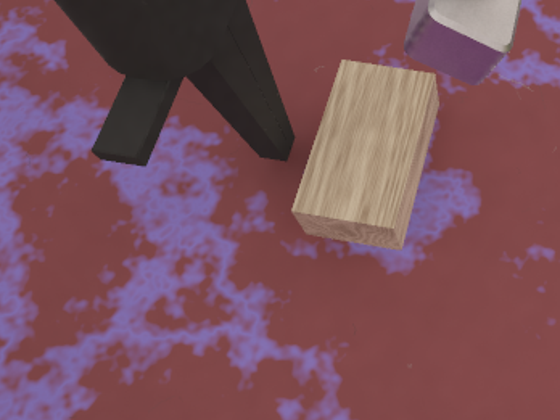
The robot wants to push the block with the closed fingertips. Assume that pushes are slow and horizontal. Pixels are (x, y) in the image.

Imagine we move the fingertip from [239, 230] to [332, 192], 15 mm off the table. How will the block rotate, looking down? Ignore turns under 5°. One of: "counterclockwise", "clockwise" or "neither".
counterclockwise
